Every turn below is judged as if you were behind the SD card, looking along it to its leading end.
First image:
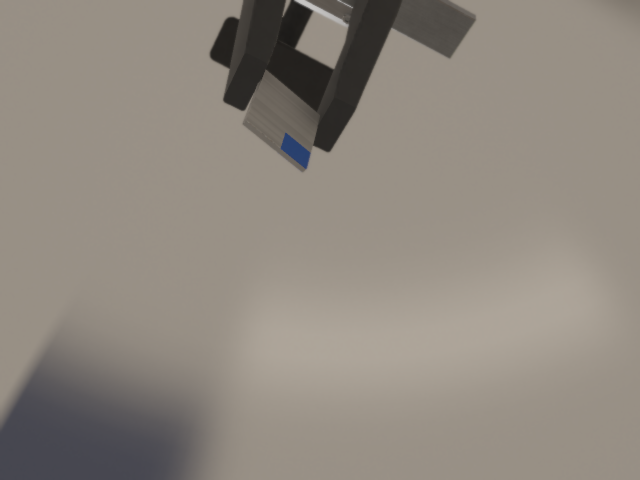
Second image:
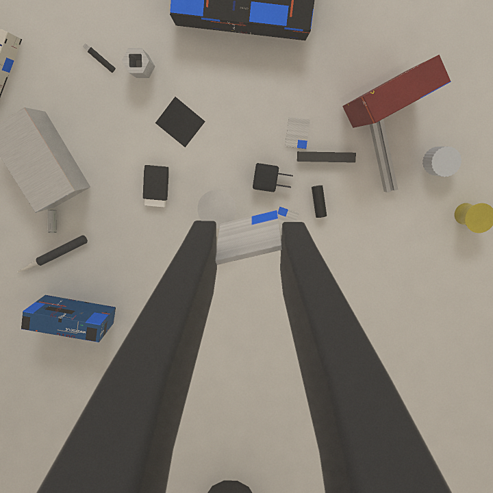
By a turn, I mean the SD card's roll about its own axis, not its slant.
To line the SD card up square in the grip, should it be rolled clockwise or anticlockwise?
Clockwise
